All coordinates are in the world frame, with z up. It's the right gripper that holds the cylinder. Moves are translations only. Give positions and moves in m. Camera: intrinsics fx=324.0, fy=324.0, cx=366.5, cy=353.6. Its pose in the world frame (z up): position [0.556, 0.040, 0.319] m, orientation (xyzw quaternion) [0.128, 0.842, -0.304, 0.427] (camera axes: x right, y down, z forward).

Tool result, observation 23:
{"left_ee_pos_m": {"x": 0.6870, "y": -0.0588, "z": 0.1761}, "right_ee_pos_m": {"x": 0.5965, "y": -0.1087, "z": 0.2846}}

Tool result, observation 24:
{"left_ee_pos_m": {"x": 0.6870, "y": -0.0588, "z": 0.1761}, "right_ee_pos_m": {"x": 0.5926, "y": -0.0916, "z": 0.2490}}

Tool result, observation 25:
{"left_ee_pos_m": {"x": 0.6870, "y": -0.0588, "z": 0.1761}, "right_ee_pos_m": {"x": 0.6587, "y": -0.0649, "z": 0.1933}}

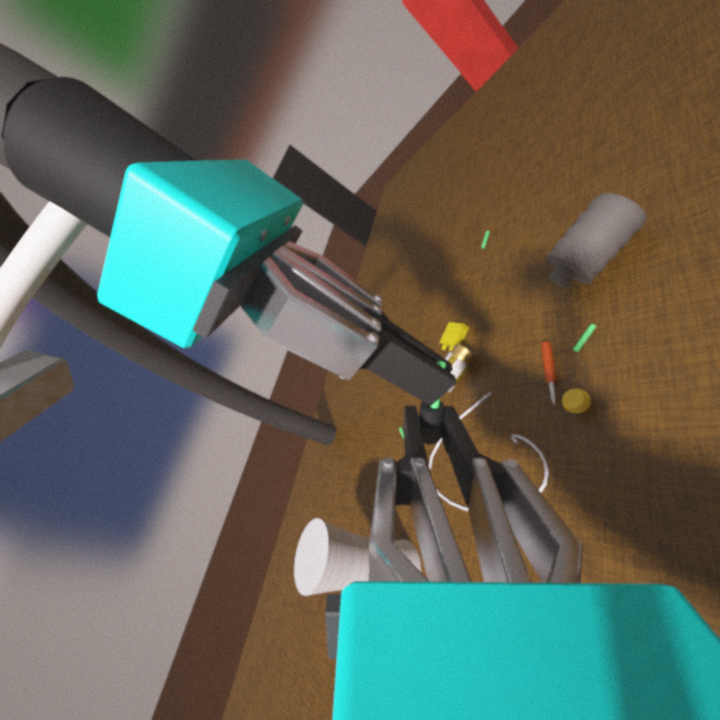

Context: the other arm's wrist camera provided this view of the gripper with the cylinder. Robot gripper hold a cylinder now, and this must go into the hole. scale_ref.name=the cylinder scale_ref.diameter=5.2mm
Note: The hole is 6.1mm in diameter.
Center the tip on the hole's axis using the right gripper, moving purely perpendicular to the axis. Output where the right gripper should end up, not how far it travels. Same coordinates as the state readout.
{"x": 0.6596, "y": -0.0655, "z": 0.1941}
